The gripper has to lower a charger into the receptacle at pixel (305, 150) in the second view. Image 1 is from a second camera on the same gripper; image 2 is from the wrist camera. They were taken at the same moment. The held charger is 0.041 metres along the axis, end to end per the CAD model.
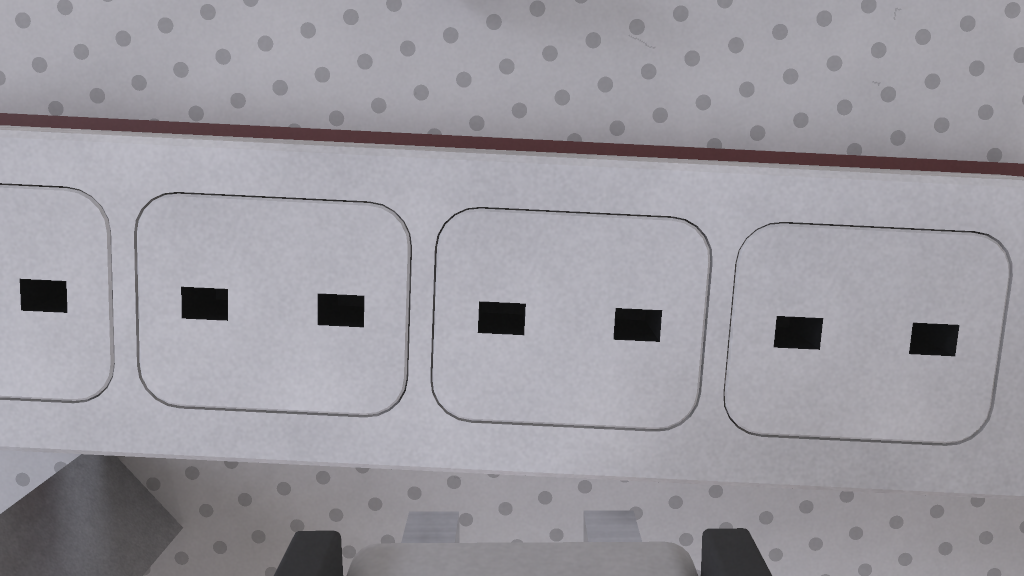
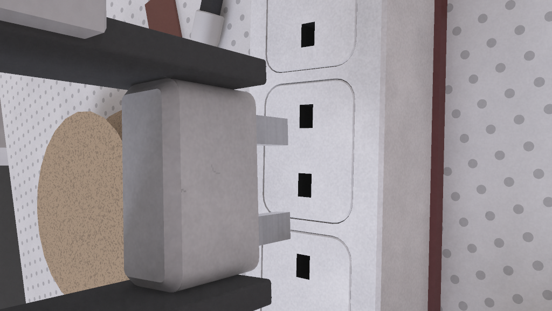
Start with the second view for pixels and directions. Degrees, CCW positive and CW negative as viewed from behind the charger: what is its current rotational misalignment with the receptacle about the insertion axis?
3°

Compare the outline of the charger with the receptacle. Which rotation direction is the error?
Counterclockwise

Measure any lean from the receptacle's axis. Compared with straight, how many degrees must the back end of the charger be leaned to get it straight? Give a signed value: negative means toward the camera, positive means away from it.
+3°

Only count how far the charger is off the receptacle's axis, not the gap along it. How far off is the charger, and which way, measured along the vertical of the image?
7.6 mm toward the bottom

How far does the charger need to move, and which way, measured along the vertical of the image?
7.6 mm toward the top

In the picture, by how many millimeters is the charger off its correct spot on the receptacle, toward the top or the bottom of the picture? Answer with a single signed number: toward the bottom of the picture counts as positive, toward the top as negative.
+7.6 mm

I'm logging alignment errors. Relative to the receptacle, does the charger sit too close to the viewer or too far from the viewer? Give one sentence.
It sits too close to the viewer.

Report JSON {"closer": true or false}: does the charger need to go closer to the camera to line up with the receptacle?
{"closer": false}

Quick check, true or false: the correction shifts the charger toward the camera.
False
